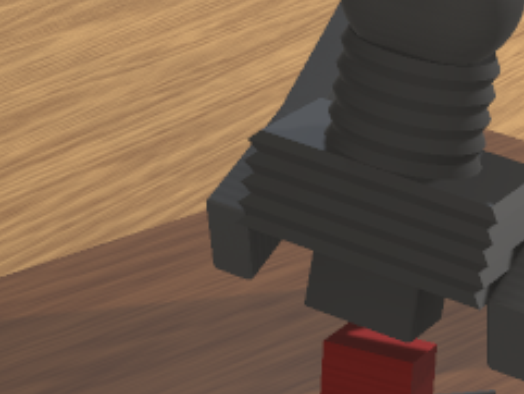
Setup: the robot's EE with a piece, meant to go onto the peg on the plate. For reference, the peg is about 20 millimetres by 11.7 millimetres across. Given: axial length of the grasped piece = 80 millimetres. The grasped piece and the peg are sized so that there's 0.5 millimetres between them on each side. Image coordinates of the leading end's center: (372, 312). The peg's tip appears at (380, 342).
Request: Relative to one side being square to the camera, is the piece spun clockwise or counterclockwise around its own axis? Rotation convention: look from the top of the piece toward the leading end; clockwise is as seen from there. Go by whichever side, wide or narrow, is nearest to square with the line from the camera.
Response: Clockwise
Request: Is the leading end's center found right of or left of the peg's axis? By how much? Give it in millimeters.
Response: Left, 2.0 mm
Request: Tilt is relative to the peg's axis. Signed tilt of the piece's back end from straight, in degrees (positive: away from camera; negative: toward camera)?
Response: -3°
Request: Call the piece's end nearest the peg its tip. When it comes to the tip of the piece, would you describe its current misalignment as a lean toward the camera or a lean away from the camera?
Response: Away
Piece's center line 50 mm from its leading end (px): (414, 81)
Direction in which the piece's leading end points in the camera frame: [-0.13, 0.90, 0.43]
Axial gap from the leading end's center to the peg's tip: 6.7 mm
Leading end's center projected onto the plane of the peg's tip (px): (370, 342)
